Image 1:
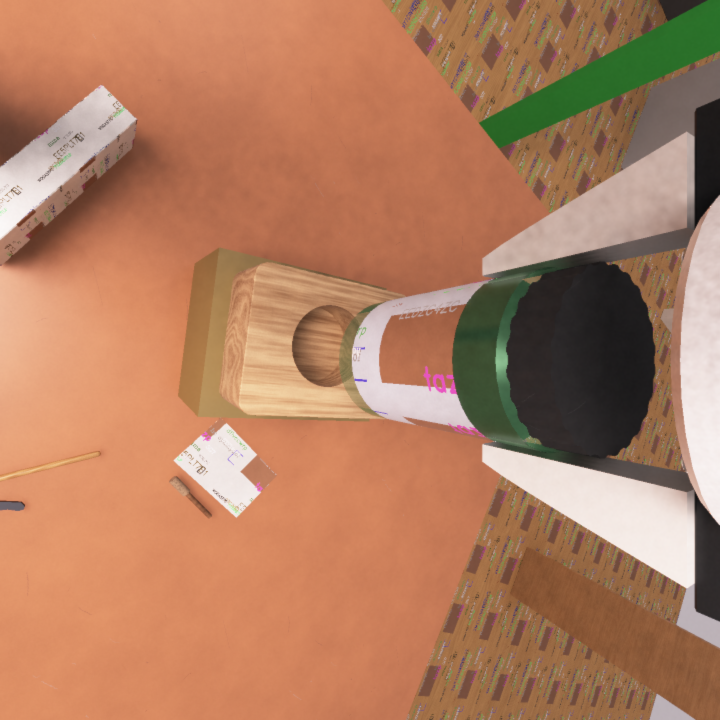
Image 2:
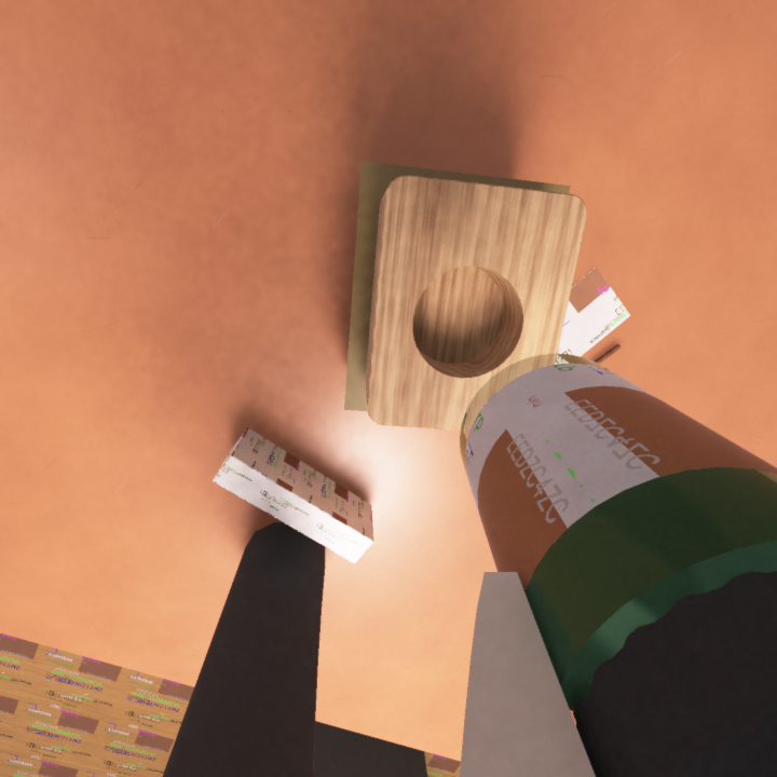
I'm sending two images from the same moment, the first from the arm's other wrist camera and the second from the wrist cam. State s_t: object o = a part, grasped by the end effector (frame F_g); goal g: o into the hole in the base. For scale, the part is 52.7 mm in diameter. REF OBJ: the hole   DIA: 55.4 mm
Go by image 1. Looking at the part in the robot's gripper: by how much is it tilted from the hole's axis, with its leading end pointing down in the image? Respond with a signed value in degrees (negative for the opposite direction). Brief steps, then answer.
Leading end at (386, 360)
50 mm back along its center line: (468, 360)
If it were straight, that would be at (468, 371)
The difference has a component of 11.0 px up in the image
At about 2.81 px/mm, that's 11.0 / 2.81 = 3.9 mm
Its rear end leans asin(3.9 / 50) = 4° that way, so its leading end points down in the image
Answer: 4
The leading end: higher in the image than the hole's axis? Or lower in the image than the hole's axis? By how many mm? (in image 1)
Lower, 3.7 mm
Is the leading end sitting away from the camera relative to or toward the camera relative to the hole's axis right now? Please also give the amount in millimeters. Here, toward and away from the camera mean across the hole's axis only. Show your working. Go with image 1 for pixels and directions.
Image 1: leading end at (386, 360), hole at (330, 346)
Image 2: leading end at (544, 435), hole at (468, 324)
Let g be the gap along the axis, d the offset away from image 1's camera, and s the offset downward in image 1
s ≈ 3.7 mm
In image 1 it looks 26.6 mm out along the axis: 0.47 g + 0.88 d - 0.01 s = 26.6
In image 2 it looks 38.8 mm out along the axis: 0.3 g - 0.46 d + 0.84 s = 38.8
Solving: g = 90.9 mm, d = -18.3 mm
Answer: Toward, 18.3 mm
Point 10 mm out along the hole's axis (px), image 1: (337, 347)
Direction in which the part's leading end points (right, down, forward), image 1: [-0.52, 0.00, 0.85]
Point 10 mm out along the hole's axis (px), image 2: (473, 327)
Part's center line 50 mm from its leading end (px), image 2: (626, 539)
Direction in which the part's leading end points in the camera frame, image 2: [0.01, -0.31, 0.95]
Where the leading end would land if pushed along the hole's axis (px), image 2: (470, 361)
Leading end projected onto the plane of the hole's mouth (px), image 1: (304, 348)
